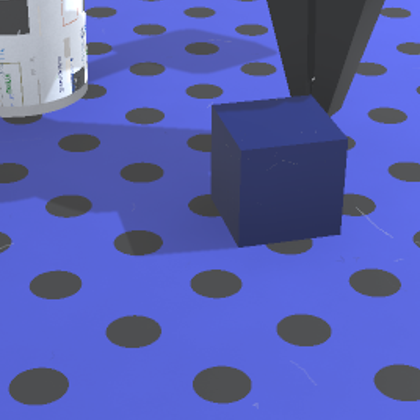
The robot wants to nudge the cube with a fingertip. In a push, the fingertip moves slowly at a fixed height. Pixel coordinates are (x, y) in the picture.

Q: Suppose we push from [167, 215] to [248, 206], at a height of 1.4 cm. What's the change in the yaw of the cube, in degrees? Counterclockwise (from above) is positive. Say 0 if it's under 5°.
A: 31
